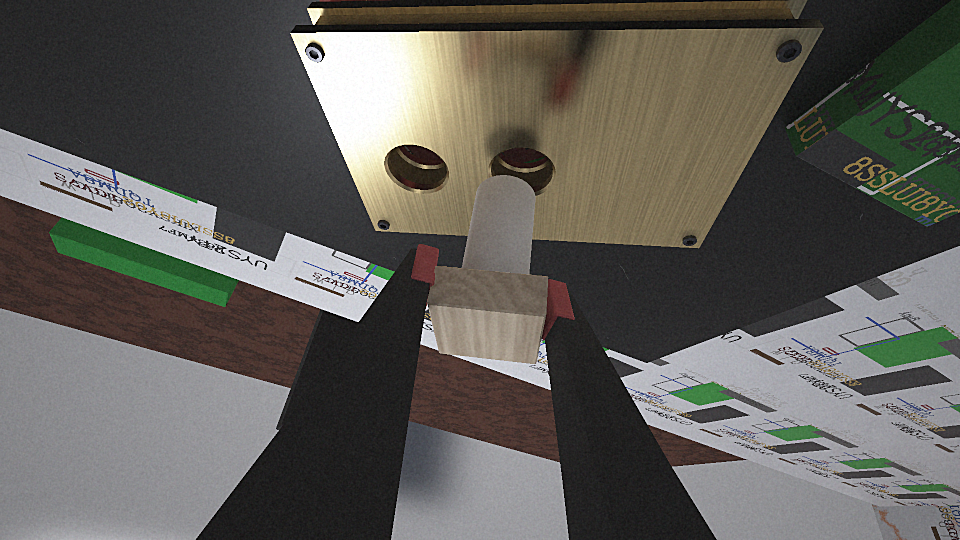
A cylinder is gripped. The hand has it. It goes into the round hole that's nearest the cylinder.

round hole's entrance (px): (521, 174)
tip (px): (505, 197)
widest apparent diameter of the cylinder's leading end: 59 px
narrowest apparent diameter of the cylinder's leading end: 42 px
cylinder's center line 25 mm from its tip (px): (497, 254)
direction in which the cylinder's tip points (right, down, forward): [0.13, -0.81, 0.57]
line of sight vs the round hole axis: 44°
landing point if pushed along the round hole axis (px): (508, 171)

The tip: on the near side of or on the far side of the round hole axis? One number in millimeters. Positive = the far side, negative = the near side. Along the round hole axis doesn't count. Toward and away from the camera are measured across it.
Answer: -0.6

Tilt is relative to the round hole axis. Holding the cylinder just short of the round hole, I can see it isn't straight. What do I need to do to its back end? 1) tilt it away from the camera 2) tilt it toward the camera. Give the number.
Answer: 1

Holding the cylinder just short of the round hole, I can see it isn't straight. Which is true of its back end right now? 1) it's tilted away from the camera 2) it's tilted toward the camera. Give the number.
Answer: 2
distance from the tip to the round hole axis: 4.7 mm
